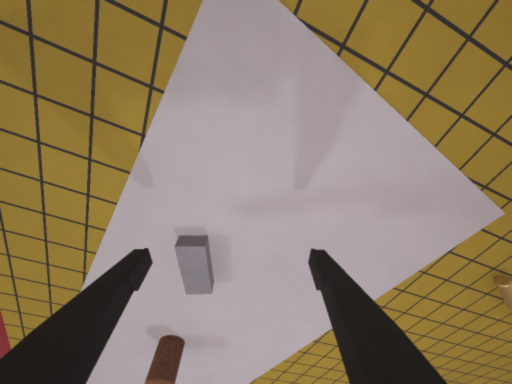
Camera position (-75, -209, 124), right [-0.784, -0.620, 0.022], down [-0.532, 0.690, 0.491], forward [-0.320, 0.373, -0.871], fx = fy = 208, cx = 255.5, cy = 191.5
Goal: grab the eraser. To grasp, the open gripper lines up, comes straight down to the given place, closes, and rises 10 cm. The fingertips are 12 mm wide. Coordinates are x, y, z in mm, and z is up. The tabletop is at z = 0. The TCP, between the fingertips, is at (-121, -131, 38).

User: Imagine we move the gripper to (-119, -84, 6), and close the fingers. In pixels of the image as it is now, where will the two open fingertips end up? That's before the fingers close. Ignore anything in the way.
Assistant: (139, 258) and (254, 258)

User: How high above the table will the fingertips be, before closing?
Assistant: 6 mm

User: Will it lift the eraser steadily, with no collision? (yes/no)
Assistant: yes

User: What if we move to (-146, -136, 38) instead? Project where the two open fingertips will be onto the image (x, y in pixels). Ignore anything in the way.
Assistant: (194, 268) and (343, 268)

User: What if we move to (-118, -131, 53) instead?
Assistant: (132, 276) and (313, 275)

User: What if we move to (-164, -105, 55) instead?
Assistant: (187, 331) and (334, 330)

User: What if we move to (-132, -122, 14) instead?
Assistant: (174, 244) and (302, 244)

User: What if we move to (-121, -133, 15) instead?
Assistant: (167, 226) and (302, 227)

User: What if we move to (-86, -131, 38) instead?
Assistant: (85, 225) and (261, 226)
